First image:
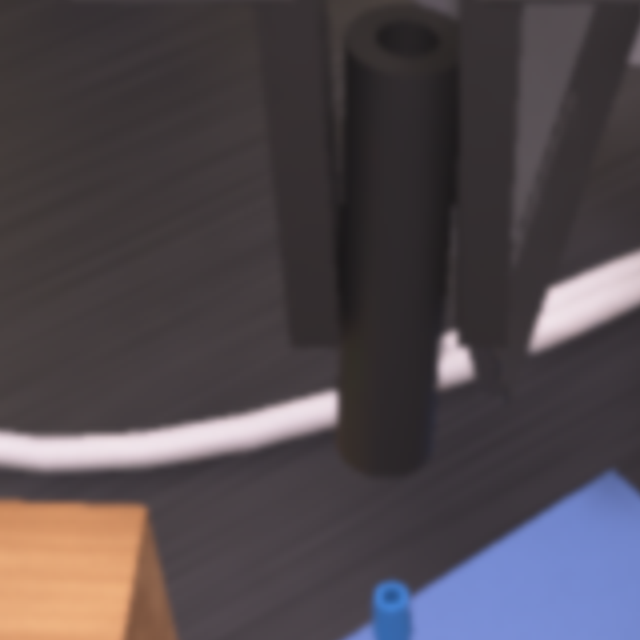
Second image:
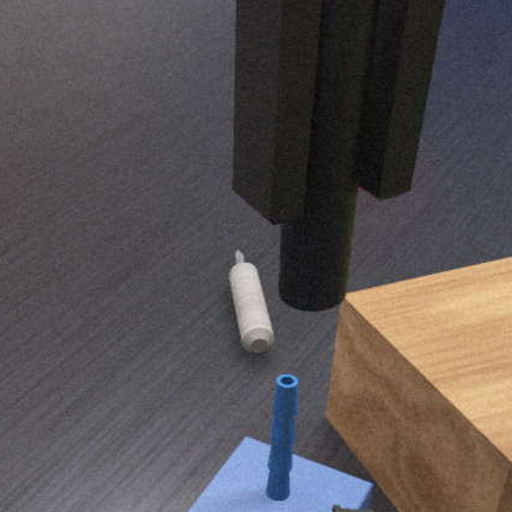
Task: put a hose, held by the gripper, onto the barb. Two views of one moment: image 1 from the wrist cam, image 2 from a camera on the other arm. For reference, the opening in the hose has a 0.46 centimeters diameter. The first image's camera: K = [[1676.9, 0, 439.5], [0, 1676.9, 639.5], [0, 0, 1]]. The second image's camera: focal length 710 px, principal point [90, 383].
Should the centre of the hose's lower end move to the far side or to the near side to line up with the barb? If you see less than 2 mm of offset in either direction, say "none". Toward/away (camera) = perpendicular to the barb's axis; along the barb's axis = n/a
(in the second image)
Far side
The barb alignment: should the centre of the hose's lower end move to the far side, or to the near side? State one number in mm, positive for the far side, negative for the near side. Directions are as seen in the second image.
3.2
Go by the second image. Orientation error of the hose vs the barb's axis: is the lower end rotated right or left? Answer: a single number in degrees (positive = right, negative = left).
1
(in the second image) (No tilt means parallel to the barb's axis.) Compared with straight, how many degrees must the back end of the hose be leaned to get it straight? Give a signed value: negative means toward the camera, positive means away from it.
+5°
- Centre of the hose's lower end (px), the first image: [384, 445]
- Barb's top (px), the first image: [391, 596]
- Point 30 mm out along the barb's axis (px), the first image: [383, 388]
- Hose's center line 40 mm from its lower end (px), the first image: [406, 56]
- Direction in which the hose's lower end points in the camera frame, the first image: [-0.07, 0.61, 0.79]
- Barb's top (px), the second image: [287, 380]
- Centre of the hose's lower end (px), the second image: [311, 293]
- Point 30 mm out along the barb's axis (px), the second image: [302, 200]
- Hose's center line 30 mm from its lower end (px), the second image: [328, 67]
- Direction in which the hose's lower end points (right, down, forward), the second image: [0.15, 0.72, 0.67]
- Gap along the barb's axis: 18.1 mm
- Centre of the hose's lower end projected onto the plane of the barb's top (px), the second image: [301, 395]
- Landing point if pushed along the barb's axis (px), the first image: [389, 563]
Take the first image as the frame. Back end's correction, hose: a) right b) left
b
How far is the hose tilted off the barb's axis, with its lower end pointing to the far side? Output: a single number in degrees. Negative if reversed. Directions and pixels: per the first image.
-3
